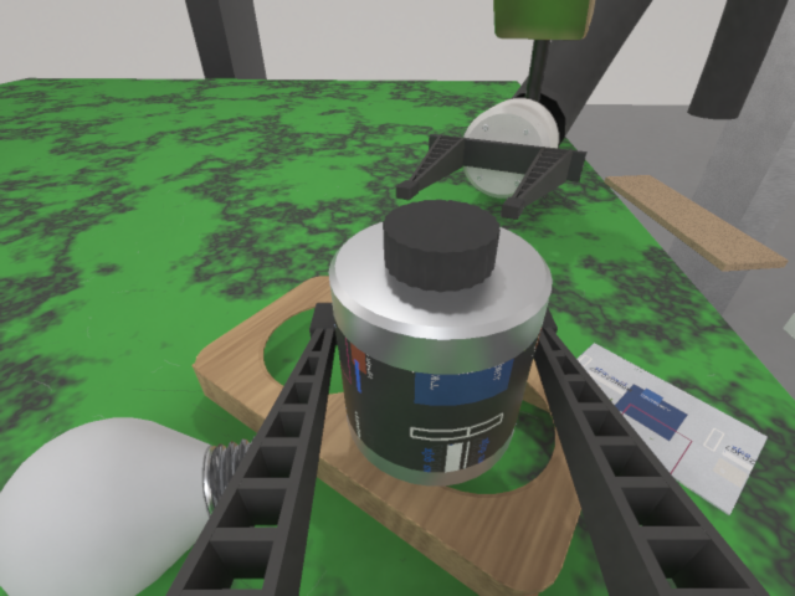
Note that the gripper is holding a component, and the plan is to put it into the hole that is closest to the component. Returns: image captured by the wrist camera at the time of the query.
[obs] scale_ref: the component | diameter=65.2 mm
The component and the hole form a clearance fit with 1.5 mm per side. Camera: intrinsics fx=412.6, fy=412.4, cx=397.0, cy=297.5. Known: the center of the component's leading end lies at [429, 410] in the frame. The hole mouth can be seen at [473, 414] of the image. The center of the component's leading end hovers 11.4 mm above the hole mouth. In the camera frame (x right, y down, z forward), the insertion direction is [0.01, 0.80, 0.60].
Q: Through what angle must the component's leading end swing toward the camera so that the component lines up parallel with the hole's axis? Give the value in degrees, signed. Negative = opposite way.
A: 0
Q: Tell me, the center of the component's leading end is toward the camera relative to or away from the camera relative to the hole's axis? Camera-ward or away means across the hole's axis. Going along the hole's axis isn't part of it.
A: toward
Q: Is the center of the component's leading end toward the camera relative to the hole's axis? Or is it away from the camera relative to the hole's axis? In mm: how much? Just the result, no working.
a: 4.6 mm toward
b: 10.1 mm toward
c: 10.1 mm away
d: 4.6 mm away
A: b
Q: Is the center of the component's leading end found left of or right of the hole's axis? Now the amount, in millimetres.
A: left, 17.8 mm
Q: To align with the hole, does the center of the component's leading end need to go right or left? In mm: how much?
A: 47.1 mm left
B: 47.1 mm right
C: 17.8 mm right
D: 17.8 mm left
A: C
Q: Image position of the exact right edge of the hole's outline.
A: [556, 427]
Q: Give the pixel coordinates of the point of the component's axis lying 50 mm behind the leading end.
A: [435, 312]
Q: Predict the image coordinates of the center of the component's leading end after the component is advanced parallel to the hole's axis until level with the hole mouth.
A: [428, 427]
